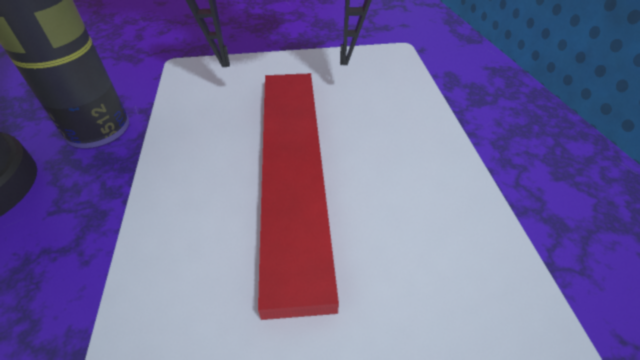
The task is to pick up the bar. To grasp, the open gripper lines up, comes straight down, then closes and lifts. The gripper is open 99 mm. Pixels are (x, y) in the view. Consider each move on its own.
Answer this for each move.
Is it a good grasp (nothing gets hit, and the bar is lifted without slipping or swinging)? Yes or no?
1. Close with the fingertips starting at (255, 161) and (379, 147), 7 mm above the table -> Yes
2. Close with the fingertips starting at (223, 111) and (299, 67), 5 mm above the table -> No
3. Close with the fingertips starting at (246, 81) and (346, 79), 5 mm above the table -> No
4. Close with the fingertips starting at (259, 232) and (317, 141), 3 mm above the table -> No
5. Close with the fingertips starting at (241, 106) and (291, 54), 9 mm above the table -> No
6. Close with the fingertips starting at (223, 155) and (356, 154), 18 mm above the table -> No
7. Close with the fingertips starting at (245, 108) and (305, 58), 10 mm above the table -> No
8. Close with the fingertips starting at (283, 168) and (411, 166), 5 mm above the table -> No
